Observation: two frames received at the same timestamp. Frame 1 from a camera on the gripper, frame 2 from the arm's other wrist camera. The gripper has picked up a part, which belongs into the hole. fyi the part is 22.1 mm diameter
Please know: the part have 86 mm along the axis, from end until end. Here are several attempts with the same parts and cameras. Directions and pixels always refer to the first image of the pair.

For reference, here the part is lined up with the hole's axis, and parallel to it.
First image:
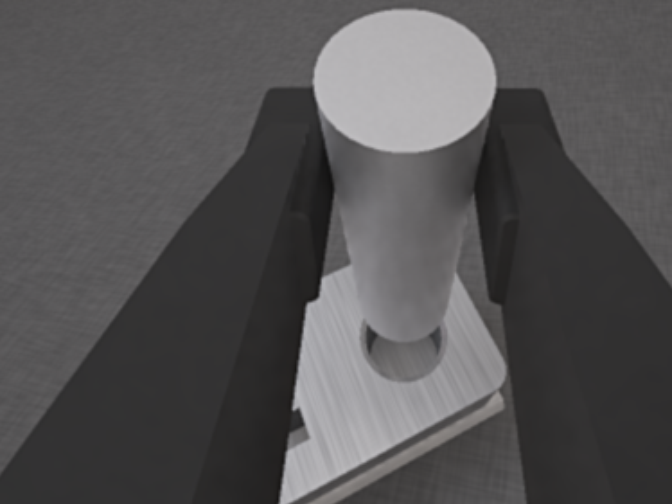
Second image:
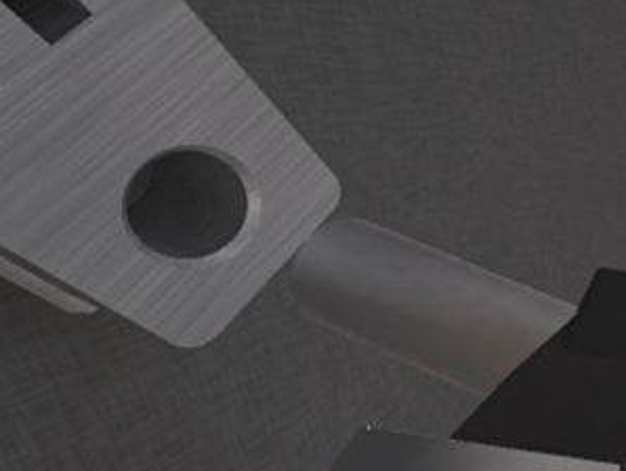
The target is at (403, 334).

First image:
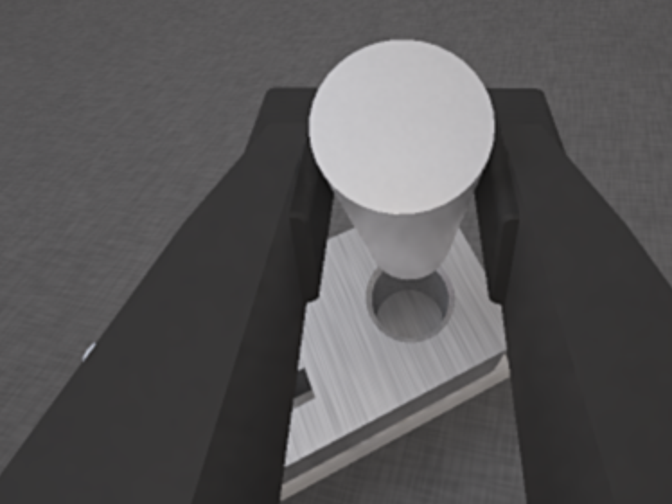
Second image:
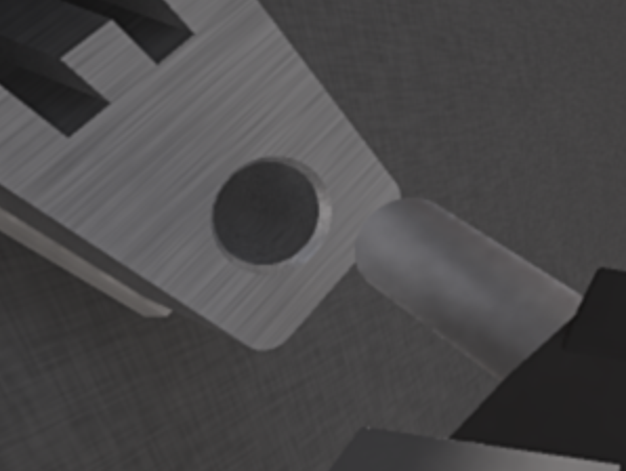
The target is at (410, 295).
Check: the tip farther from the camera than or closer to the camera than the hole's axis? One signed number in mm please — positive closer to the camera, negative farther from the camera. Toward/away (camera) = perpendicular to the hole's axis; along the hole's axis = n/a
-6.7
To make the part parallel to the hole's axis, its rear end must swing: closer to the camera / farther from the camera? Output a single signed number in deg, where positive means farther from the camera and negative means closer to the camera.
14
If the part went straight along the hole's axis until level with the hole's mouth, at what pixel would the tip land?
(408, 273)
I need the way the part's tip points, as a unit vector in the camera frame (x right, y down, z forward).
[0.03, 0.35, 0.94]
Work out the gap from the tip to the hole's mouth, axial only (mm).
28.8 mm

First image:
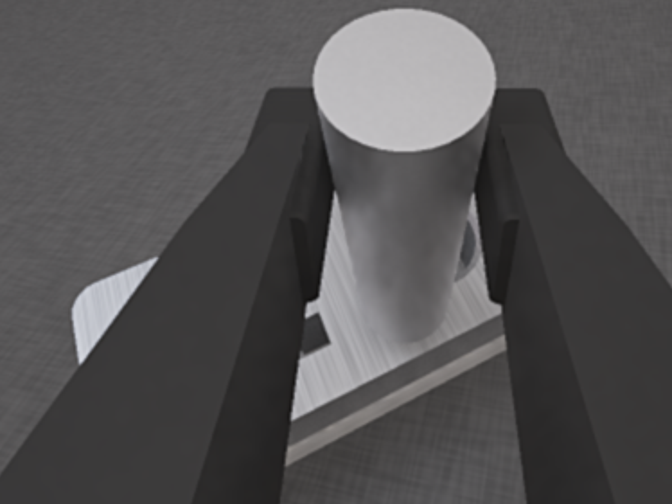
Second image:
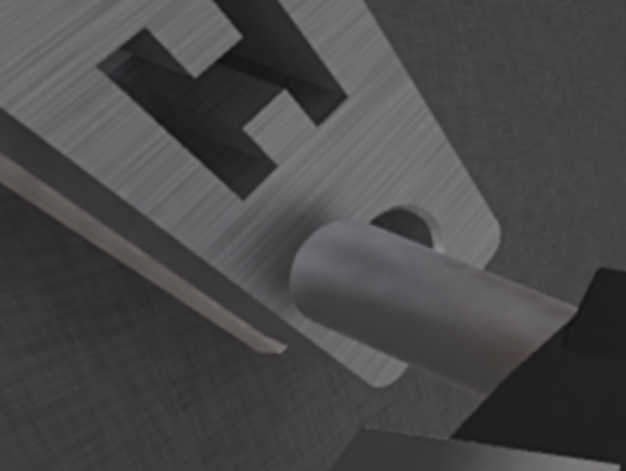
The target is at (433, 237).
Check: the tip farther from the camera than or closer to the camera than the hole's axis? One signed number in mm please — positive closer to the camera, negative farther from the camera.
17.9
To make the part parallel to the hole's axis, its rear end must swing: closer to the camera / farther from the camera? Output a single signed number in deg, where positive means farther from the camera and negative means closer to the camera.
0
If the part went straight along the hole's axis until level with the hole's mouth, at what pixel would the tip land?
(404, 302)
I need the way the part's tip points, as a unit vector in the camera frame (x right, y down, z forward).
[0.01, 0.57, 0.82]
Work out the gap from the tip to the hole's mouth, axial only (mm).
5.2 mm

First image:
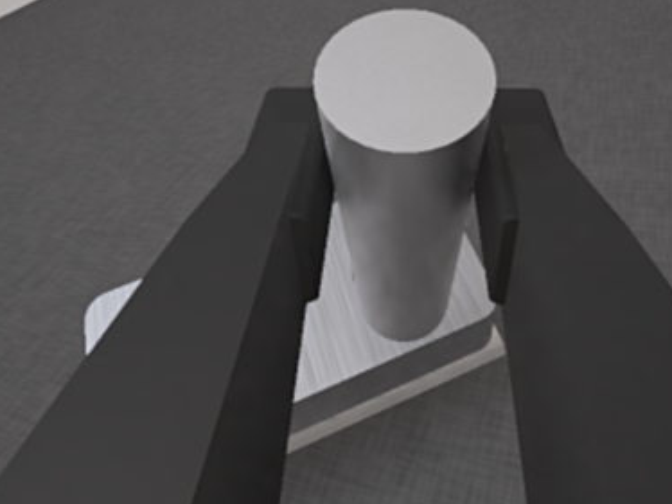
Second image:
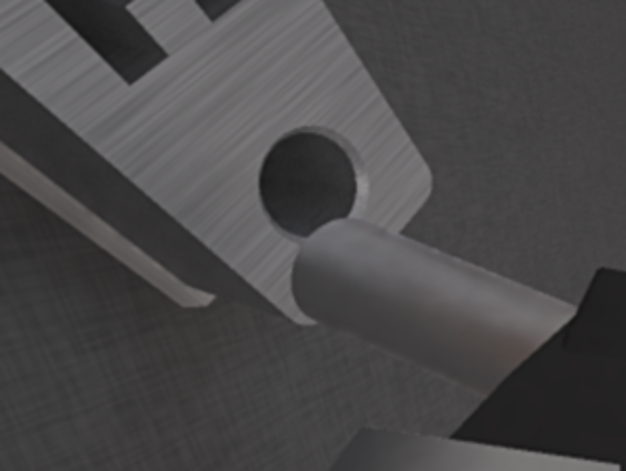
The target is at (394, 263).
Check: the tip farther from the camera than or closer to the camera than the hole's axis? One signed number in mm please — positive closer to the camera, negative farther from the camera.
19.0
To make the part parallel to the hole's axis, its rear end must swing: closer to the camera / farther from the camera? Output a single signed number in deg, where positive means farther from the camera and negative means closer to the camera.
3
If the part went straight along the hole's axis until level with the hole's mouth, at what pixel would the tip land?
(411, 325)
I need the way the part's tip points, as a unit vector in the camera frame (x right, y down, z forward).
[0.01, 0.57, 0.82]
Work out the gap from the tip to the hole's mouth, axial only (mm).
24.3 mm
